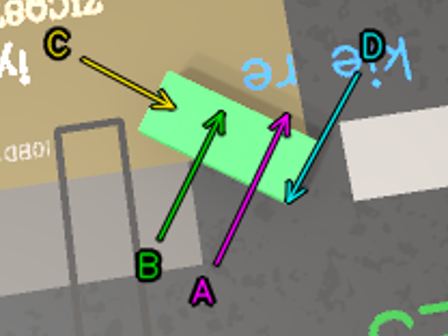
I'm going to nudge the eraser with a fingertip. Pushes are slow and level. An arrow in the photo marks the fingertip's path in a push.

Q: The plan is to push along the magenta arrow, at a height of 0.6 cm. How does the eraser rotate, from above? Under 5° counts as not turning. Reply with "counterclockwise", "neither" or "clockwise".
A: counterclockwise
